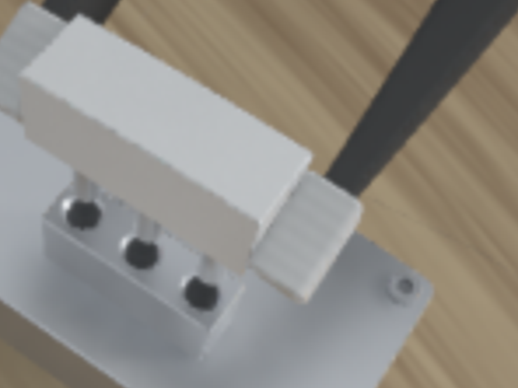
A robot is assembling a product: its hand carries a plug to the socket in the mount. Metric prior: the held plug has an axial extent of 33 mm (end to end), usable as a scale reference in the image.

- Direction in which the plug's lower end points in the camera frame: [0.01, 0.34, 0.94]
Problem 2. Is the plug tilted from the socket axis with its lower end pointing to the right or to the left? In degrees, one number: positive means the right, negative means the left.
0.2
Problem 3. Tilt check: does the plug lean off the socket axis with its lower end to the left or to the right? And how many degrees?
0.2 degrees right
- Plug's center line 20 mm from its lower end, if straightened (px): (157, 164)
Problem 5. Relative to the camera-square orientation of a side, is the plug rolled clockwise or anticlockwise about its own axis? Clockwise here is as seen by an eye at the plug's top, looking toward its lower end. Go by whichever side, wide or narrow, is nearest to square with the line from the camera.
Clockwise
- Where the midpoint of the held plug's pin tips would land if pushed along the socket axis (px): (145, 252)
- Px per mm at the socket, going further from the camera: 5.4
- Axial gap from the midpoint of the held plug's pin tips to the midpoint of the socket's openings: 8.5 mm
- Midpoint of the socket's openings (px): (142, 250)
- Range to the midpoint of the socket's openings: 16.2 cm
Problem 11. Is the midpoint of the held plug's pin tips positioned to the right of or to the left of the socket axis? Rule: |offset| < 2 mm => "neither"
neither
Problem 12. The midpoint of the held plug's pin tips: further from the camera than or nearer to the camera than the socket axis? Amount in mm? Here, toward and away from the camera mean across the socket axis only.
0.2 mm nearer
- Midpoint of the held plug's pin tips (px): (148, 229)
